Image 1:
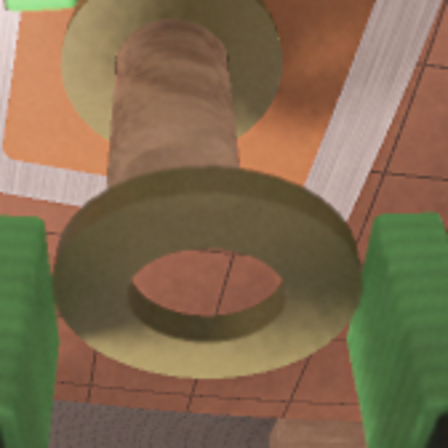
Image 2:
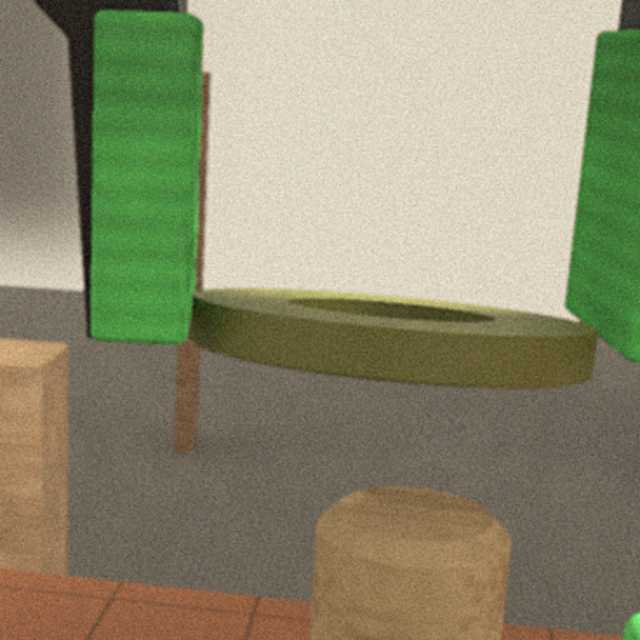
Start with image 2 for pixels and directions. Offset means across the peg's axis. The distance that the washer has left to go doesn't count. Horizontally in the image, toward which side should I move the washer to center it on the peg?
The right.

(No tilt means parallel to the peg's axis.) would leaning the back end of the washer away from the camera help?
no

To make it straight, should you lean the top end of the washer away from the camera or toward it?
toward
